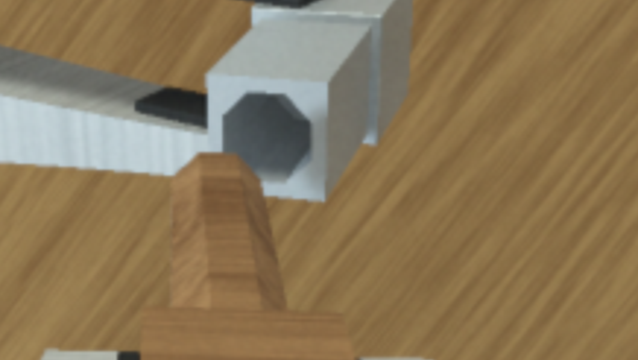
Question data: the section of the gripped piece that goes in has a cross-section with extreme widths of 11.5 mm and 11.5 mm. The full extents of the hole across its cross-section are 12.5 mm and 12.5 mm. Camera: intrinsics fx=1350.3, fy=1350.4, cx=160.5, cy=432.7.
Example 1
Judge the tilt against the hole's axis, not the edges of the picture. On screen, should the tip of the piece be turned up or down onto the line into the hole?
up
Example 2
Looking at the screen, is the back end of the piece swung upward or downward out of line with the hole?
upward
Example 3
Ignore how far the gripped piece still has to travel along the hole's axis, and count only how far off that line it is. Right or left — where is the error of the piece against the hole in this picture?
Left
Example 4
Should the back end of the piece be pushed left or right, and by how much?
Left, 20°
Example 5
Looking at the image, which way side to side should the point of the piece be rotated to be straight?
Right
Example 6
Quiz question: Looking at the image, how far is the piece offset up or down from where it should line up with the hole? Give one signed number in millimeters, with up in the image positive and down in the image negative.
-3.9 mm
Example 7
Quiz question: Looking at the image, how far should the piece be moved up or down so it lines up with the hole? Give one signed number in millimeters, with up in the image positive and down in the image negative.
+3.9 mm
